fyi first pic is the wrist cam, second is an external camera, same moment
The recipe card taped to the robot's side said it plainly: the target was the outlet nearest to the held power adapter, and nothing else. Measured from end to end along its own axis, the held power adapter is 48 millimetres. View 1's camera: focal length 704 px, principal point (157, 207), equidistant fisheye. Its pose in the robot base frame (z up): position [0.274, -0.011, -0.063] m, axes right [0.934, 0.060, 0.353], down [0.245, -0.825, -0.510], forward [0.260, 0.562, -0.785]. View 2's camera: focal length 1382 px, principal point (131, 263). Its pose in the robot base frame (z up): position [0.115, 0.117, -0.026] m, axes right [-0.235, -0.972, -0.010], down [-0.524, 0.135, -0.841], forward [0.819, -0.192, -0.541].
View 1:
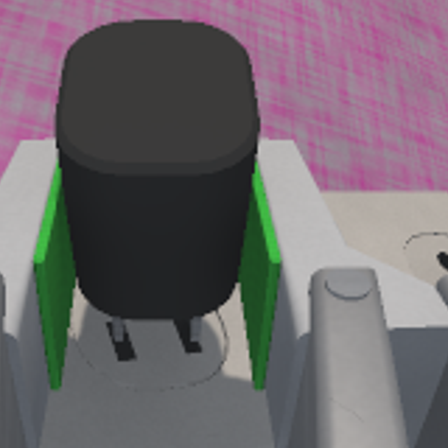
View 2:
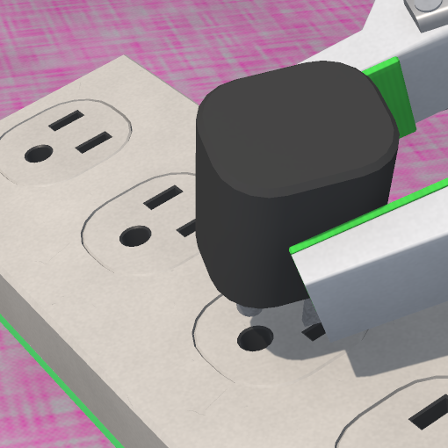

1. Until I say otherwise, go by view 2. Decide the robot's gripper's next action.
Tilt the held power adapter's rear end 9° left and 15° away from the camera, pivoting on its tip. Twist it 18° counterclockwise, as seen from its rear end. Shift the held power adapter 0.7 mm left and 0.7 mm towards the camera. Then slide it straight in.
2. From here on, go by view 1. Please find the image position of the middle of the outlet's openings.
(146, 314)
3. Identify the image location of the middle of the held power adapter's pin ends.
(157, 301)
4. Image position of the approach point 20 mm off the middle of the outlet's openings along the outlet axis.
(180, 239)
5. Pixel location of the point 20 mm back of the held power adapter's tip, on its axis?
(157, 229)
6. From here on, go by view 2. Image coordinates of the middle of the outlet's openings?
(281, 322)
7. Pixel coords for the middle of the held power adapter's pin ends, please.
(280, 299)
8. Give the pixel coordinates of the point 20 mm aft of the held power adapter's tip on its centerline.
(286, 233)
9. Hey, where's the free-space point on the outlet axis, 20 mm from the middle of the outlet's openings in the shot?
(263, 239)
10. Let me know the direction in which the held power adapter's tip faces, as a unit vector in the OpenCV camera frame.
[0.03, 0.58, 0.82]
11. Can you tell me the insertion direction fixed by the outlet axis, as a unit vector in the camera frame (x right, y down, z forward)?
[0.22, 0.75, 0.63]
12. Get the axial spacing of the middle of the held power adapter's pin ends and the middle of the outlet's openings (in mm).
5.0
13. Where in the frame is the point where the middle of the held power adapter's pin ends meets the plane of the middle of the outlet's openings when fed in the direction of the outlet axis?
(284, 318)
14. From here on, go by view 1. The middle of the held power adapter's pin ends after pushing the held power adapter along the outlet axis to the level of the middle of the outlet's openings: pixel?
(149, 318)
